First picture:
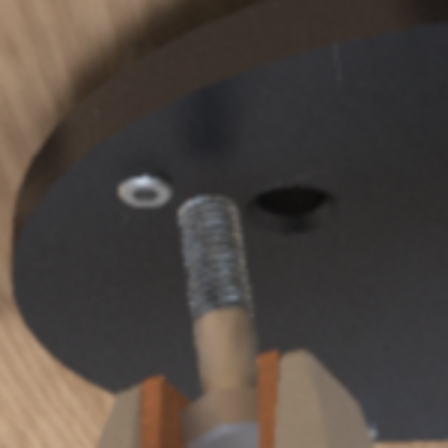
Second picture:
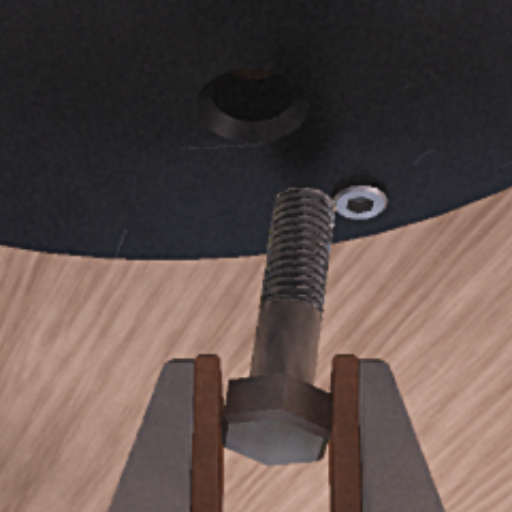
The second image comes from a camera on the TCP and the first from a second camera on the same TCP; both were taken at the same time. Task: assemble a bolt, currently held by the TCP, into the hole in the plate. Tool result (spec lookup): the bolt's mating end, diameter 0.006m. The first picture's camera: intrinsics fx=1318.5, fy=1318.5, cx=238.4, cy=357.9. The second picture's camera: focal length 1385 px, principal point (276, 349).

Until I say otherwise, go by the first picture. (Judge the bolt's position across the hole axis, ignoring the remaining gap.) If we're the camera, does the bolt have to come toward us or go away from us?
away from us
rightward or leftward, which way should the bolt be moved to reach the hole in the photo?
rightward
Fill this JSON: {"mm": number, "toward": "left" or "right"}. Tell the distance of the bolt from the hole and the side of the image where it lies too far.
{"mm": 9, "toward": "left"}
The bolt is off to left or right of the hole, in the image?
Left
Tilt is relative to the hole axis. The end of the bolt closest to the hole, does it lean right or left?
It leans left.
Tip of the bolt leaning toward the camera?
No
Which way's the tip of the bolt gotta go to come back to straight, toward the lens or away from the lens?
Toward
